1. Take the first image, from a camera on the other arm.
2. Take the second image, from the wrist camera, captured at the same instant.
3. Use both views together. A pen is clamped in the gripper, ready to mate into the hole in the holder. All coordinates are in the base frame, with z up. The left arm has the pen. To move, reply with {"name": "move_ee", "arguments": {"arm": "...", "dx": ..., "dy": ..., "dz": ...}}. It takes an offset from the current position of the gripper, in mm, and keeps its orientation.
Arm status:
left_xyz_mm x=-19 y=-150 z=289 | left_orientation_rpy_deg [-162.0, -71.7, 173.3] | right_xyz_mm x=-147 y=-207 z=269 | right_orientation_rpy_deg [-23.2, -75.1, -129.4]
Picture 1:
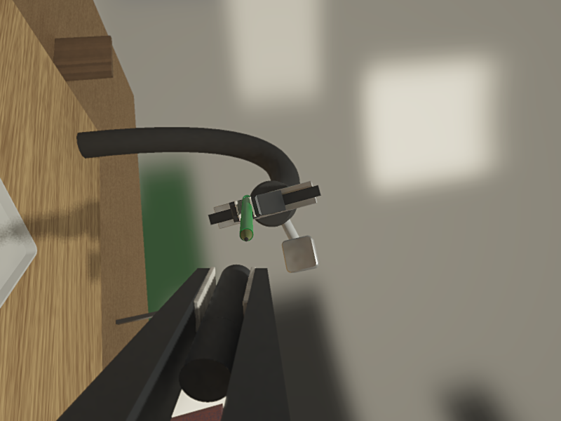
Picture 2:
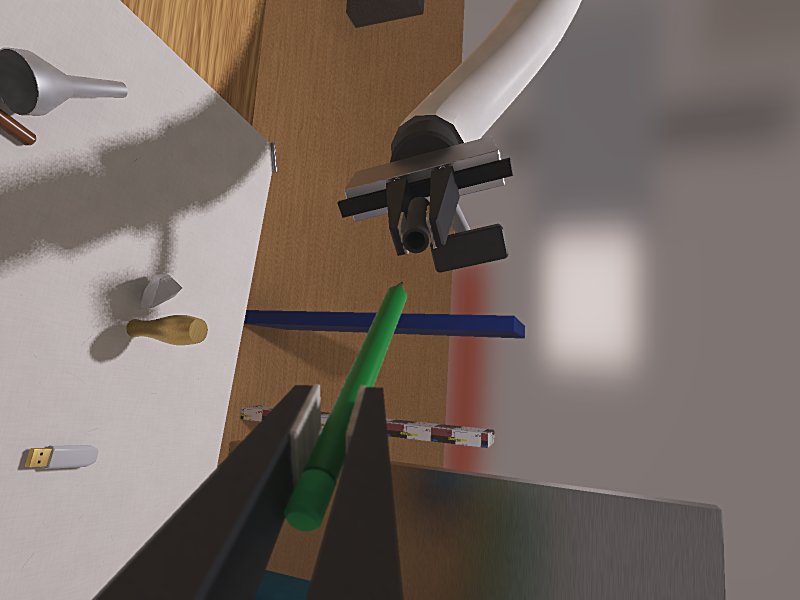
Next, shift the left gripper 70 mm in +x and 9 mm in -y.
{"name": "move_ee", "arguments": {"arm": "left", "dx": 70, "dy": -9, "dz": 0}}
